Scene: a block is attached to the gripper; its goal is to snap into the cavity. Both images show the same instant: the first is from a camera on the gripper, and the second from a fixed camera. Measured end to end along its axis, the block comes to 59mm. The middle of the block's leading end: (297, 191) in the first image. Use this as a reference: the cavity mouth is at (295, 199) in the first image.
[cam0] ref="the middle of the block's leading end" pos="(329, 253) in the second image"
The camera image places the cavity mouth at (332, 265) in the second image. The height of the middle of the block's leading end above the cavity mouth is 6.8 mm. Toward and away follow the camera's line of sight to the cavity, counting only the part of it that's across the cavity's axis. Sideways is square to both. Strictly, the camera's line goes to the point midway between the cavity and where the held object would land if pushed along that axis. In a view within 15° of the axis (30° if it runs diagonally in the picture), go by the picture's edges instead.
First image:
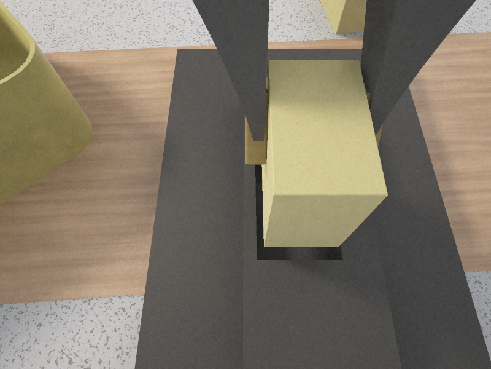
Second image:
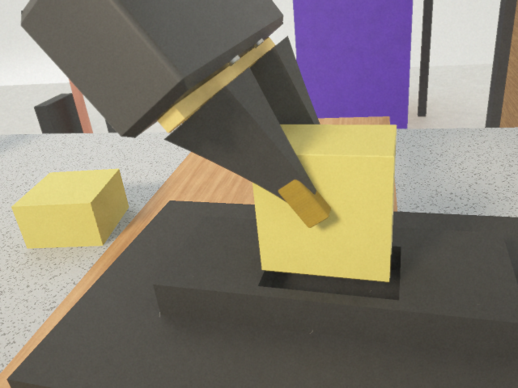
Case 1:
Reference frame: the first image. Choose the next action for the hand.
It's lined up and straight, so slide it straight in.
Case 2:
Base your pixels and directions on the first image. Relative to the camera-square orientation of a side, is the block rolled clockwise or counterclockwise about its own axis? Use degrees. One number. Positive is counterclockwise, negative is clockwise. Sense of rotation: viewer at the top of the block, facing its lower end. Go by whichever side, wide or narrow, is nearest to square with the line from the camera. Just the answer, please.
21
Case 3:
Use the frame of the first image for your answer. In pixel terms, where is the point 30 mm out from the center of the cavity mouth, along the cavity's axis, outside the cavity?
(304, 171)
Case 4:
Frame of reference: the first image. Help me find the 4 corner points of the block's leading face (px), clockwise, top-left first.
(261, 144), (325, 144), (338, 246), (263, 246)
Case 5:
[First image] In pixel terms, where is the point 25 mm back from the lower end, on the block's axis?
(305, 167)
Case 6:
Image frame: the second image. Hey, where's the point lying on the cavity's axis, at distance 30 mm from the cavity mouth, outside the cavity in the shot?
(330, 212)
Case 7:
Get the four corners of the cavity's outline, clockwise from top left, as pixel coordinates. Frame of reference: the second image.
(278, 238), (401, 246), (399, 300), (257, 286)
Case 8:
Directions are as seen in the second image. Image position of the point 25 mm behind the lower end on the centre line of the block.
(327, 208)
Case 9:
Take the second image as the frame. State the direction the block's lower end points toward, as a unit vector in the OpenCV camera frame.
[0.09, 0.89, 0.46]
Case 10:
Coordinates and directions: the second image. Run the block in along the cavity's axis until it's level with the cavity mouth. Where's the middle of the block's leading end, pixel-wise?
(329, 265)
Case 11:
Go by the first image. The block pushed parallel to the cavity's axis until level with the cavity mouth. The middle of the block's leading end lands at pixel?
(295, 197)
